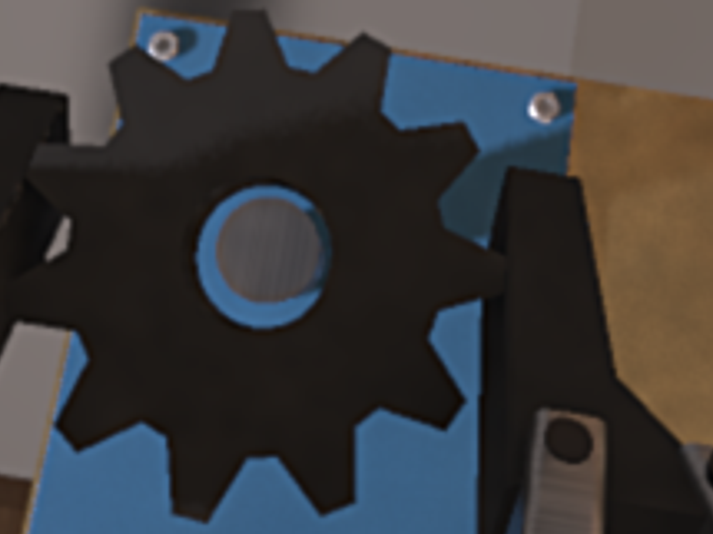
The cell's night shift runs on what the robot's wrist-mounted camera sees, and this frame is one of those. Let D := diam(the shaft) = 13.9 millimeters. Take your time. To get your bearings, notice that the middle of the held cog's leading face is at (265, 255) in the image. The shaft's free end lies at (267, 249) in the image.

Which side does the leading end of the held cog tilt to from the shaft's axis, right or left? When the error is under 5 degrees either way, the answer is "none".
none
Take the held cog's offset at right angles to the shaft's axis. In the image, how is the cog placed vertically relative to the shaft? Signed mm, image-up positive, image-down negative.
-1.1 mm
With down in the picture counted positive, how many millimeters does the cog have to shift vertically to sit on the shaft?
-1.1 mm
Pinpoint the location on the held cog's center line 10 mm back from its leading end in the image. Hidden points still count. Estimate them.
(259, 253)
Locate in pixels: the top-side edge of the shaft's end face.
(268, 196)
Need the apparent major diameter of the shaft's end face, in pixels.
108
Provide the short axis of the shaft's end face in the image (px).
103
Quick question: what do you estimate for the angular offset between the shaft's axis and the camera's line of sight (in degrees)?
4.0
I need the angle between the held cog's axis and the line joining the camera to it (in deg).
4.2
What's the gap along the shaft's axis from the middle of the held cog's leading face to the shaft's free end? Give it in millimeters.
Hard to tell from nearly end-on: probably 0 to 17 mm. A look from the side would settle it.
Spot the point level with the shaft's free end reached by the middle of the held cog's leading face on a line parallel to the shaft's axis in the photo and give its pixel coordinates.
(271, 257)
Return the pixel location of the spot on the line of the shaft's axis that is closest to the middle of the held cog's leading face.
(261, 246)
